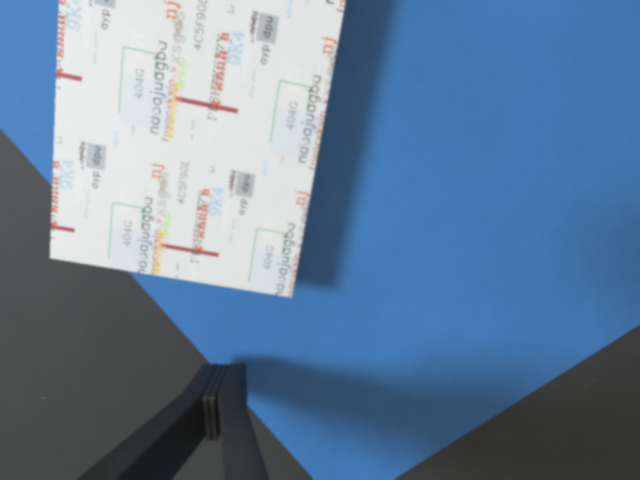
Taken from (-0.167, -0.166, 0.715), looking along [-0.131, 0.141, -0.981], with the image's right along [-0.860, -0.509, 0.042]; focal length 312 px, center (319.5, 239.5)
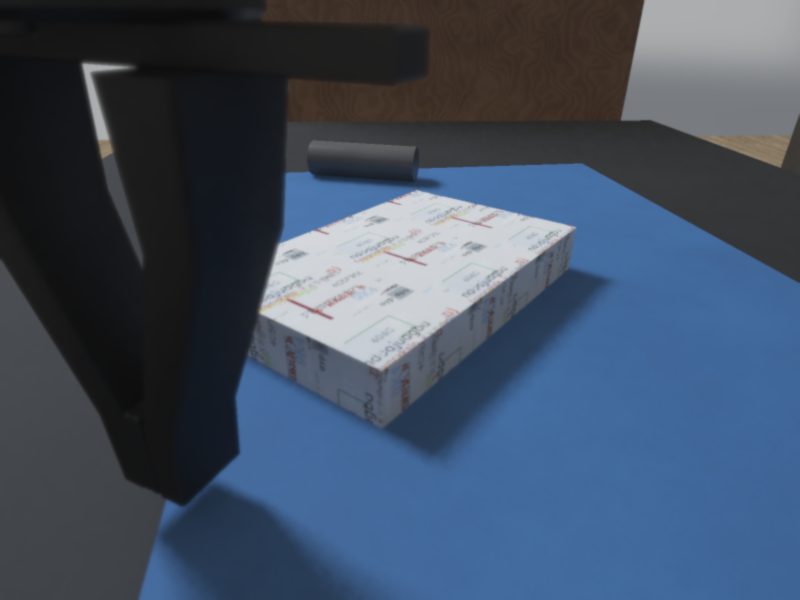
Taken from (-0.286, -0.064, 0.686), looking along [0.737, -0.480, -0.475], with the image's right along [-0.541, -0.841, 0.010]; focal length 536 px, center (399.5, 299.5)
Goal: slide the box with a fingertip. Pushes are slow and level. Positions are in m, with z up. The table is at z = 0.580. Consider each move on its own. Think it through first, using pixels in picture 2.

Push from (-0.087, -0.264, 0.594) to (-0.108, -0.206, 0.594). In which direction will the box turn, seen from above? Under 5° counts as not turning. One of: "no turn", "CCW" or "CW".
Center of mass: (404, 273)
Path: (511, 206) to (448, 240)
The line of the push goes through the center of mass.
That leaves almost no lever to turn it.
Answer: no turn

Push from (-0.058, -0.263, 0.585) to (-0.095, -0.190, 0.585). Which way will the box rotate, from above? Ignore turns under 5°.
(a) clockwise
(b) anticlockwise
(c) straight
Center of mass: (404, 273)
Path: (472, 209) to (402, 258)
Looking along the push, its line passes 0.015 m right of the center of mass.
Pushing on the right turns it counterclockwise.
Answer: b

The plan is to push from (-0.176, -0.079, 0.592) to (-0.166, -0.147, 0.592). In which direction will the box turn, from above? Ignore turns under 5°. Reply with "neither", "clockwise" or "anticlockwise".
Center of mass: (404, 273)
Path: (206, 438) to (411, 341)
Looking along the push, its line passes 0.042 m right of the center of mass.
Pushing on the right turns it counterclockwise.
Answer: anticlockwise

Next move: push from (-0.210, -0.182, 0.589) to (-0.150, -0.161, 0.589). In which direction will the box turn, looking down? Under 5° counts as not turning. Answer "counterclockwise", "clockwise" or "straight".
Center of mass: (404, 273)
Path: (591, 385) to (417, 317)
Looking along the push, its line passes 0.024 m left of the center of mass.
Pushing on the left turns it clockwise.
Answer: clockwise
